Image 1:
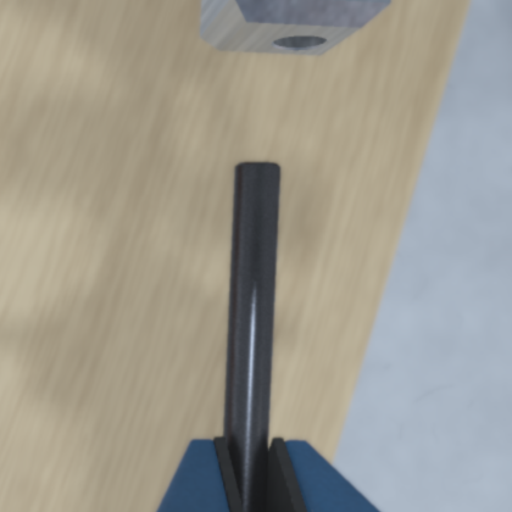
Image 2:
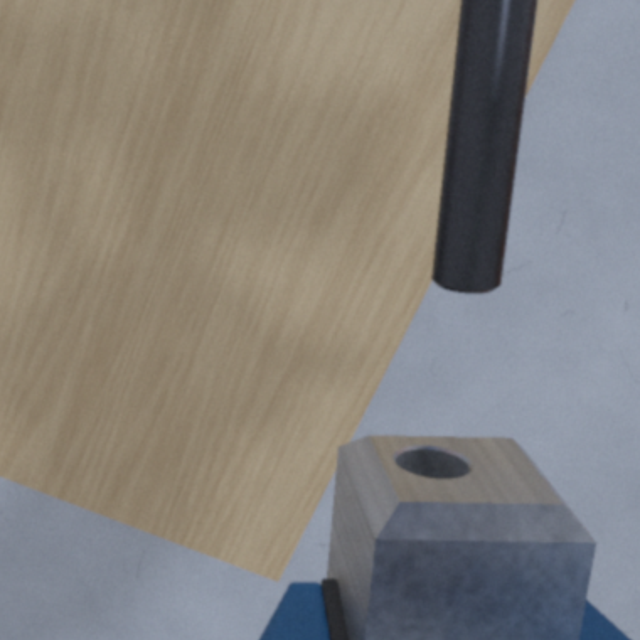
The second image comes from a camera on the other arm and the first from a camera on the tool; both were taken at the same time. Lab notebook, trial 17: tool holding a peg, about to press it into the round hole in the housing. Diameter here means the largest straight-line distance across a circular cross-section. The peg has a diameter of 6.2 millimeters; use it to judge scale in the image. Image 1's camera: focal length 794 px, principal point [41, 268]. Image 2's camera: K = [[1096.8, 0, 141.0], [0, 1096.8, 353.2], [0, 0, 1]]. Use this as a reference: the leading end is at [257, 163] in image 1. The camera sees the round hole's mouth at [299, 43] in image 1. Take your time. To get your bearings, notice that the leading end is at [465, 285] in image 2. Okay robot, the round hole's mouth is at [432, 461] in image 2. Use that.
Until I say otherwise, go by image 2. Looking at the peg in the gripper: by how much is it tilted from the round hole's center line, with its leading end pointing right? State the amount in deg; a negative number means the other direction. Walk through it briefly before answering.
Leading end at [465, 285]
20 mm back along its center line: [491, 61]
If it were straight, that would be at [493, 61]
The difference has a component of 1.8 px left
At about 12.18 px/mm, that's 1.8 / 12.18 = 0.1 mm
Its tail end leans asin(0.1 / 20) = 0° that way
So: 0

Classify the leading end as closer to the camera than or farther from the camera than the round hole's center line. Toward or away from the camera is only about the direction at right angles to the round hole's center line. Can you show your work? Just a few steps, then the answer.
Image 2: leading end at [465, 285], round hole at [432, 461]
Image 1: leading end at [257, 163], round hole at [299, 43]
Let g be the gap along the axis, d the offset away from image 2's camera, and s the offset to the right in image 2
s ≈ 0.9 mm
In image 2 it looks 16.4 mm out along the axis: 0.91 g + 0.41 d = 16.4
In image 1 it looks -4.7 mm across the axis (right is positive): -0.58 d - 0.82 s = -4.7
Solving: g = 14.9 mm, d = 6.8 mm
So: farther

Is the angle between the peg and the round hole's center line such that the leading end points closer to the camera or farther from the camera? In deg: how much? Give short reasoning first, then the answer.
If it were straight, the peg would be seen about 74° from end-on
It's seen about 75° from end-on
Its tail end leans 75 - 74 = 1° farther from the camera, so its leading end points closer to the camera
So: closer, 1°
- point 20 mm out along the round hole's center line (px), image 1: [291, 198]
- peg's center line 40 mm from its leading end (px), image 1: [244, 453]
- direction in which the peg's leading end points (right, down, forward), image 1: [0.04, -1.00, -0.03]
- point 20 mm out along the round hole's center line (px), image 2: [458, 248]
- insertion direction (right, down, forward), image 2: [-0.02, 0.94, 0.34]
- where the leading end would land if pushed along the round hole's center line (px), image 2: [446, 434]
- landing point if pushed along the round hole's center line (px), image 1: [263, 54]

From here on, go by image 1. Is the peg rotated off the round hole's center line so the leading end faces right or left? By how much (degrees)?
0°

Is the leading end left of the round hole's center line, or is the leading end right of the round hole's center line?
left

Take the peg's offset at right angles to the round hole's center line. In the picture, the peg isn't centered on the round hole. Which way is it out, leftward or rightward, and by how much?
Leftward, 4.6 mm
